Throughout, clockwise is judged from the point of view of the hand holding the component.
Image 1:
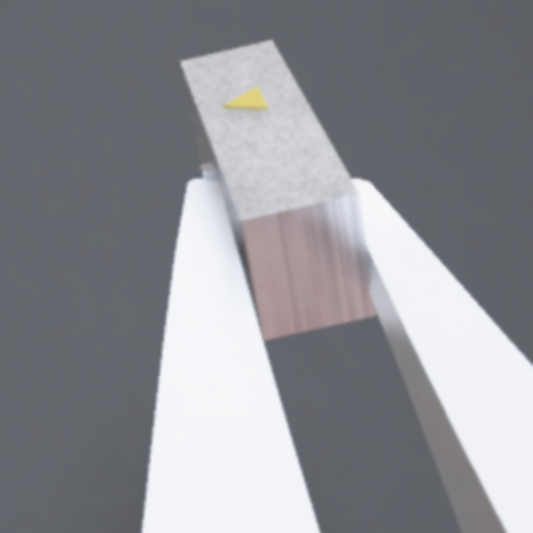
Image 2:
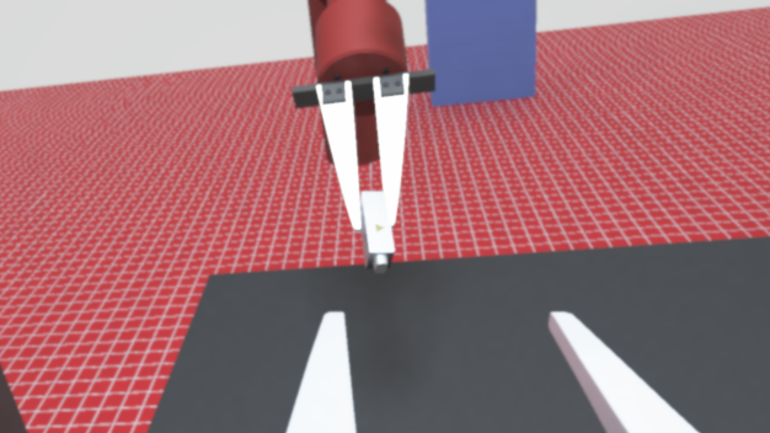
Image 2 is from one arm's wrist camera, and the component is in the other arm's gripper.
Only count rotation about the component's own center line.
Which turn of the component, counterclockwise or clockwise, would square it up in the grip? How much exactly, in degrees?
13° clockwise

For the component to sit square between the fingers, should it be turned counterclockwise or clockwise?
clockwise
